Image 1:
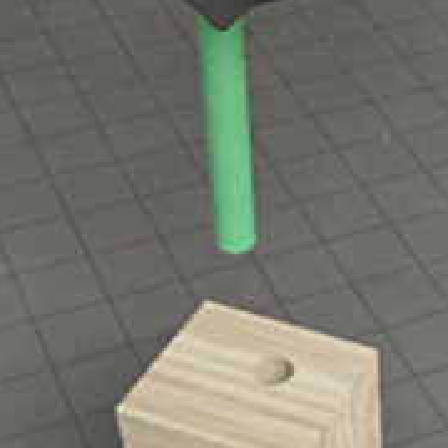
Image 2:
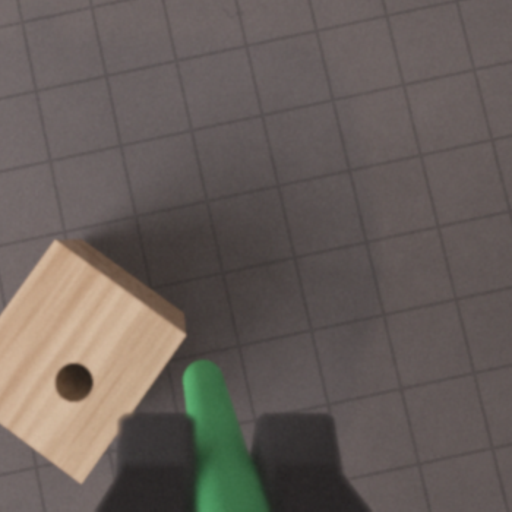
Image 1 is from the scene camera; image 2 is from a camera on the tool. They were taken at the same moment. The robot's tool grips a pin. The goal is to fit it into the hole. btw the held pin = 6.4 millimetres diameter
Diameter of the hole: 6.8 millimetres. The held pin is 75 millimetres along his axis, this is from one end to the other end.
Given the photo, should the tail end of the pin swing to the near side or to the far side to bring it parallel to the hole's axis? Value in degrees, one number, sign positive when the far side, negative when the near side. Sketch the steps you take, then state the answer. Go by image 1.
Tip at (234, 240)
30 mm back along its center line: (222, 65)
If it were straight, that would be at (211, 68)
The difference has a component of 2.3 px to the far side
At about 3.63 px/mm, that's 2.3 / 3.63 = 0.6 mm
Its tail end leans asin(0.6 / 30) = 1° that way, so its tip points to the near side
Answer: -1
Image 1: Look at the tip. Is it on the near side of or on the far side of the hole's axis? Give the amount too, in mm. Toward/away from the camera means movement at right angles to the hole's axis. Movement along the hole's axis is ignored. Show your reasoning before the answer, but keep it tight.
Tip at (234, 240), hole at (272, 371)
Gap along the axis ≈ 9.2 mm
Pushed straight in, it lands at (241, 286)
Its miss has a component of 87.6 px to the far side
Scale that way ≈ 4.0 px/mm
Offset = 87.6 / 4.0 = 21.9 mm
Answer: 21.9 mm to the far side
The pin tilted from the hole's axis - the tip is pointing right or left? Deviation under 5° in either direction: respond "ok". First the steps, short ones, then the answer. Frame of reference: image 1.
Tip at (234, 240)
30 mm back along its center line: (222, 65)
If it were straight, that would be at (211, 68)
The difference has a component of 11.2 px right
At about 6.98 px/mm, that's 11.2 / 6.98 = 1.6 mm
Its tail end leans asin(1.6 / 30) = 3° that way, so its tip points left
Answer: ok
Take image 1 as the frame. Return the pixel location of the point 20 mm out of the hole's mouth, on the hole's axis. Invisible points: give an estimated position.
(260, 267)
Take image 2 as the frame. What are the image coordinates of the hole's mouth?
(74, 382)
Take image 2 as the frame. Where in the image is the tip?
(203, 380)
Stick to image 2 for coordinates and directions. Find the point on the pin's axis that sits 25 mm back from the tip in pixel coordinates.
(213, 423)
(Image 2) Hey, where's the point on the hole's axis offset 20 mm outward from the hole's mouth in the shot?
(57, 405)
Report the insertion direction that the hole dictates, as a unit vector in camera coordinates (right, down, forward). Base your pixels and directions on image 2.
[0.02, 0.09, 1.00]
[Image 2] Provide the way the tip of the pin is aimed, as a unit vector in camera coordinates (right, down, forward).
[0.00, 0.04, 1.00]
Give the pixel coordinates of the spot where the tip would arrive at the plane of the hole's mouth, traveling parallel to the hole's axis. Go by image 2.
(201, 370)
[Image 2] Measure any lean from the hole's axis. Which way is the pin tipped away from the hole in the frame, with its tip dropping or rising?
rising
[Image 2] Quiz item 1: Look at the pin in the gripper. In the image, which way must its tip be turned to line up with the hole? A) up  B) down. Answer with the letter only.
B
